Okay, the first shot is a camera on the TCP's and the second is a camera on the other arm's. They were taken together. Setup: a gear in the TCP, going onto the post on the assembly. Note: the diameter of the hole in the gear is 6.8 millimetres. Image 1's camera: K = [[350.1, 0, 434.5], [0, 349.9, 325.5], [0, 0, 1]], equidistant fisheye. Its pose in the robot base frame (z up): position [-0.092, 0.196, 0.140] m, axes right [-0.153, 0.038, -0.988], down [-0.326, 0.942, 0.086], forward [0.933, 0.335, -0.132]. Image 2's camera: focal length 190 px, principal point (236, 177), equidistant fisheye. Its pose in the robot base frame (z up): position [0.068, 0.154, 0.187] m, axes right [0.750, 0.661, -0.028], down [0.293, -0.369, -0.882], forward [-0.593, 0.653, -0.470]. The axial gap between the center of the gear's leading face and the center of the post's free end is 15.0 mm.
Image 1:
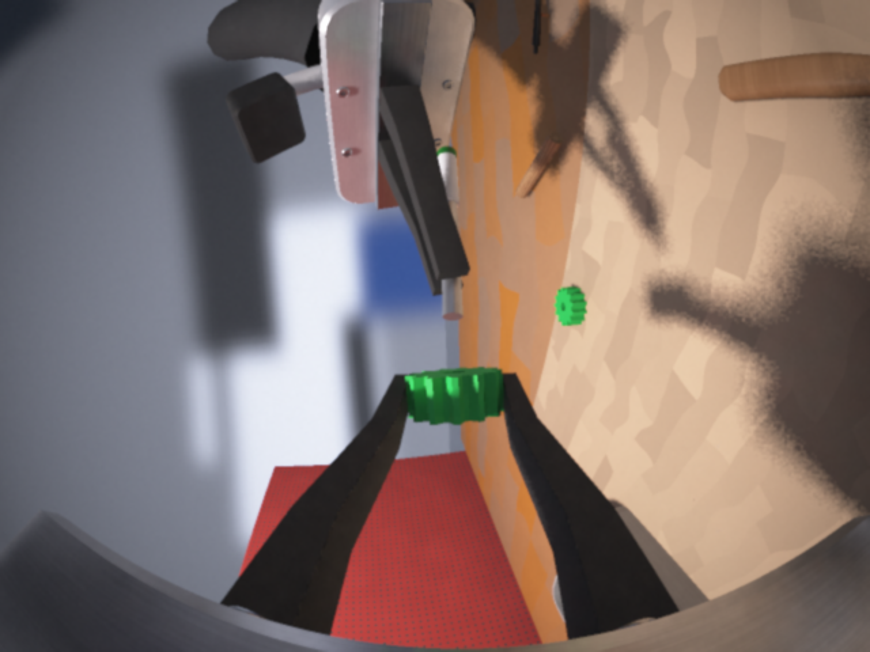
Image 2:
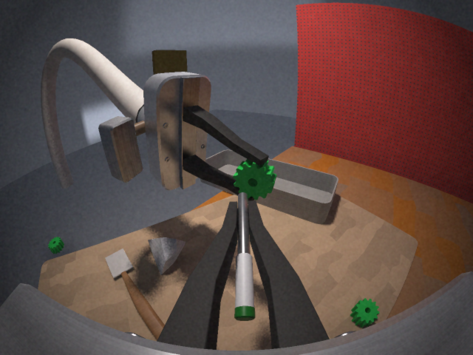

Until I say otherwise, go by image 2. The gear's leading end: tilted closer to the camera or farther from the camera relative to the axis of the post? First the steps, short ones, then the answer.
Leading end at (252, 182)
10 mm back along its center line: (256, 175)
If it were straight, that would be at (251, 174)
The difference has a component of 1.3 px farther from the camera
At about 1.13 px/mm, that's 1.3 / 1.13 = 1.2 mm
Its rear end leans asin(1.2 / 10) = 7° that way, so its leading end points closer to the camera
So: Closer
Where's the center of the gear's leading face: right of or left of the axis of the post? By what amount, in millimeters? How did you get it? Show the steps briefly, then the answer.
Leading end at (252, 182), post at (242, 196)
Gap along the axis ≈ 15.0 mm
Pushed straight on, it lands at (254, 197)
Its miss has a component of 11.2 px right
Scale that way ≈ 1.61 px/mm
Offset = 11.2 / 1.61 = 7.0 mm
So: Right, 7.0 mm
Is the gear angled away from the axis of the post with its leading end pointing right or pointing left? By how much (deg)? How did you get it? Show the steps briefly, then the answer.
Leading end at (252, 182)
10 mm back along its center line: (256, 175)
If it were straight, that would be at (251, 174)
The difference has a component of 4.4 px right
At about 1.37 px/mm, that's 4.4 / 1.37 = 3.2 mm
Its rear end leans asin(3.2 / 10) = 19° that way, so its leading end points left
So: Left, 19 degrees
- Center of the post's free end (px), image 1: (452, 316)
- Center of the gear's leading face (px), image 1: (453, 372)
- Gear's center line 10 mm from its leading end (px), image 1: (455, 404)
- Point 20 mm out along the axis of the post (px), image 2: (242, 177)
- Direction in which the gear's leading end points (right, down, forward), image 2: [-0.34, 0.47, -0.82]
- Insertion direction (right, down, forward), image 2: [-0.01, 0.57, -0.82]
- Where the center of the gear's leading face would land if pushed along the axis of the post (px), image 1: (452, 325)
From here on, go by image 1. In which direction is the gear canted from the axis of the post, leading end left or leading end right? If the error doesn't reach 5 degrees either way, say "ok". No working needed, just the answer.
ok
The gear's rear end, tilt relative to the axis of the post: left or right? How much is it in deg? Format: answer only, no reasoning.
Right, 3 degrees
